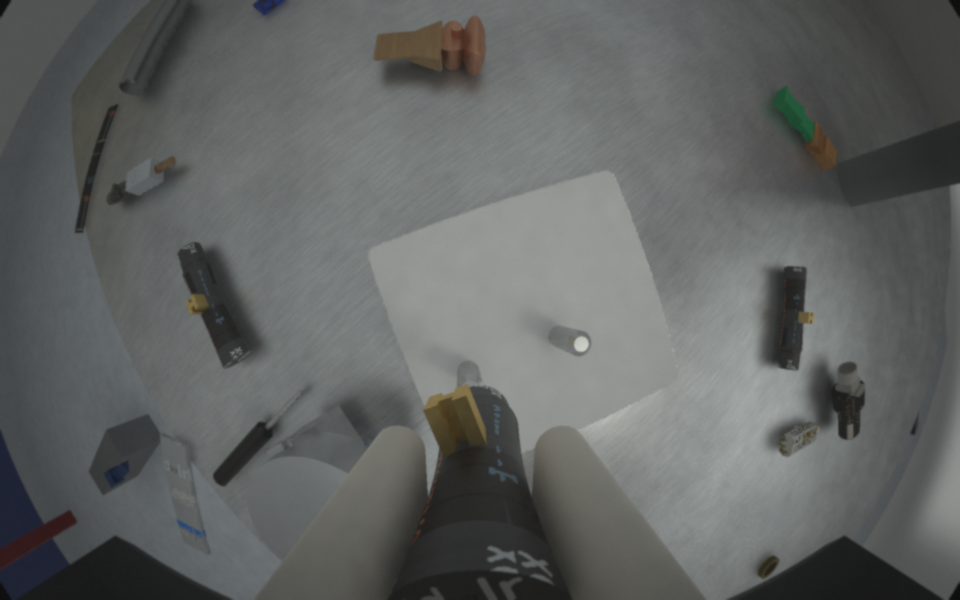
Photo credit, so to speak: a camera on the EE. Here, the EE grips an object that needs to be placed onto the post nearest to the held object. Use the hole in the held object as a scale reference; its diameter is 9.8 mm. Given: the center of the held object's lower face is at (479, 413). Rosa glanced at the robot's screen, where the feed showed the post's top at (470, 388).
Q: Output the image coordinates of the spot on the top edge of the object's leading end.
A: (479, 384)

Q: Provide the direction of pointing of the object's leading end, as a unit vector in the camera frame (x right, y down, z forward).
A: [0.00, 0.00, 1.00]

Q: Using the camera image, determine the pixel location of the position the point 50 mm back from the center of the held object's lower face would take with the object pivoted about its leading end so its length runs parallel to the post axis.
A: (503, 527)

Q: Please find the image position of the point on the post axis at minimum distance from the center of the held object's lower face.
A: (474, 413)

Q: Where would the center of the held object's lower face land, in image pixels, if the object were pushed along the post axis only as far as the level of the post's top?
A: (474, 387)

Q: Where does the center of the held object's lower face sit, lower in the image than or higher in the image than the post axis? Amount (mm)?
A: higher, 0.1 mm

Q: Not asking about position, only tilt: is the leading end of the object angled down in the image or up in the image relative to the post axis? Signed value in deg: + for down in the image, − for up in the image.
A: 0

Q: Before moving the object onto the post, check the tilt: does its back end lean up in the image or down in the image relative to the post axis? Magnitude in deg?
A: 0°
